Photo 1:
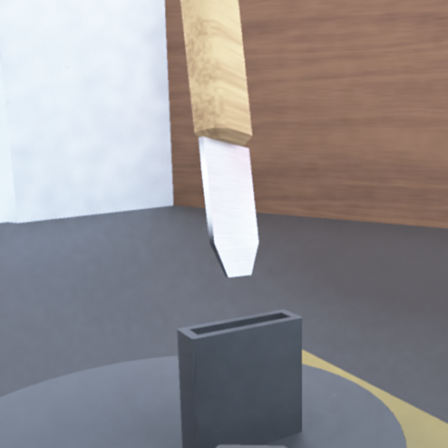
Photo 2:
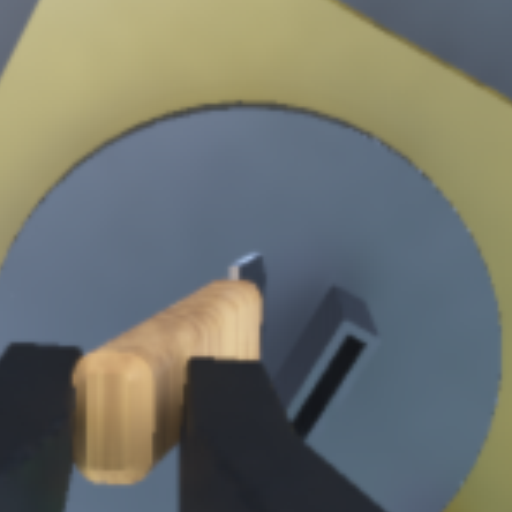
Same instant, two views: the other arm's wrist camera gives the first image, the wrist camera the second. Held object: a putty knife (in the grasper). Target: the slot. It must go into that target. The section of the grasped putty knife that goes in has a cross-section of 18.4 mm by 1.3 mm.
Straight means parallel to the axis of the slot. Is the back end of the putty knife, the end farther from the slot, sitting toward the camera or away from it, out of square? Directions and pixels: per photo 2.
Toward the camera

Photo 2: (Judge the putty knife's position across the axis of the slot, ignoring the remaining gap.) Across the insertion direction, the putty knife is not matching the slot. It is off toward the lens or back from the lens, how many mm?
Toward the lens, 19 mm.

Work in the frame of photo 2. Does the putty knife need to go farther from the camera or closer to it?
Farther from the camera, by 19 mm.

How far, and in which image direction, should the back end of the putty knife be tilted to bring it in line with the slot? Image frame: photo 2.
8.7° to the right

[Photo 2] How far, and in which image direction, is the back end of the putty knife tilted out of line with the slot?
8.7° to the left

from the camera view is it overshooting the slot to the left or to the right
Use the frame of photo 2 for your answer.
to the left

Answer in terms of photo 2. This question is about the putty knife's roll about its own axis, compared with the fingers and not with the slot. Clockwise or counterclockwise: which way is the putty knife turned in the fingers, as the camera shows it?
counterclockwise

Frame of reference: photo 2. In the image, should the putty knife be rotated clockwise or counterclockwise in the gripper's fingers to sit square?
clockwise

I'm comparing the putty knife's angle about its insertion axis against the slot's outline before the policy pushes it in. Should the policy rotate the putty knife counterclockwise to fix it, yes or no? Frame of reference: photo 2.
No.

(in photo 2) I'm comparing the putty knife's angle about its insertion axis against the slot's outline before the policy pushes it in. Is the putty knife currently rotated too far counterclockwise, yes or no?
Yes.

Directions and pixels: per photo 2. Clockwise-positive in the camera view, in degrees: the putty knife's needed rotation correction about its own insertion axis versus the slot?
29.7°
